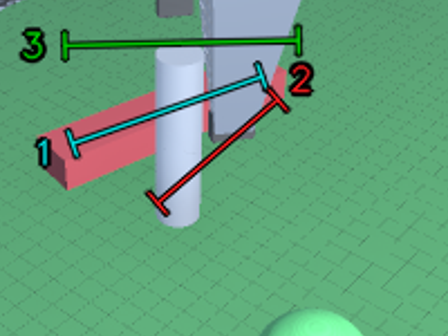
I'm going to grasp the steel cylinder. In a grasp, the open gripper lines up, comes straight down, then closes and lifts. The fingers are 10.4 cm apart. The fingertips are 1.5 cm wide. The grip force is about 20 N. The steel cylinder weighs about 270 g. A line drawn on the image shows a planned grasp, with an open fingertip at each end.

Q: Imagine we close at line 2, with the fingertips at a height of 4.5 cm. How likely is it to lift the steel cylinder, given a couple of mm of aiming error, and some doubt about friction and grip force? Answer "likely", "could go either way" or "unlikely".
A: unlikely
